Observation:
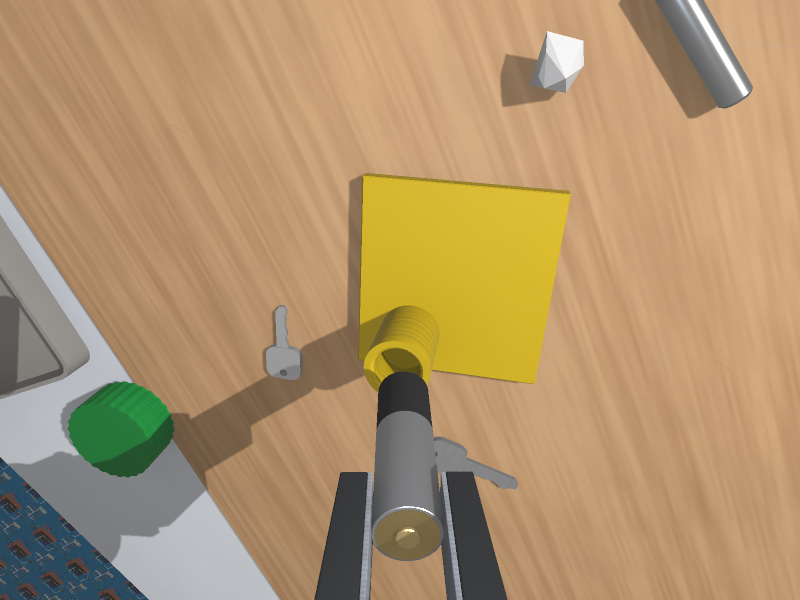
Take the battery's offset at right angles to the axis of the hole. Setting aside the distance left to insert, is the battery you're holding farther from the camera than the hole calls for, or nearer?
Nearer

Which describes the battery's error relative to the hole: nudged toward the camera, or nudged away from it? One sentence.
It's nudged toward the camera.

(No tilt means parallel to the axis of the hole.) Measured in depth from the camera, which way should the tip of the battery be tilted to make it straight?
Toward the camera

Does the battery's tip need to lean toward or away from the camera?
It needs to lean toward the camera.

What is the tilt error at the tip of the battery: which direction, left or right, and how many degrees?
Left, 10°

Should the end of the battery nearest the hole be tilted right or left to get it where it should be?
right

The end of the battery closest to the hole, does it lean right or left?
It leans left.

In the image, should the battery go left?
Yes

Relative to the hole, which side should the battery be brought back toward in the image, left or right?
Left

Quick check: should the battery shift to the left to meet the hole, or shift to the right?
It should shift to the left.
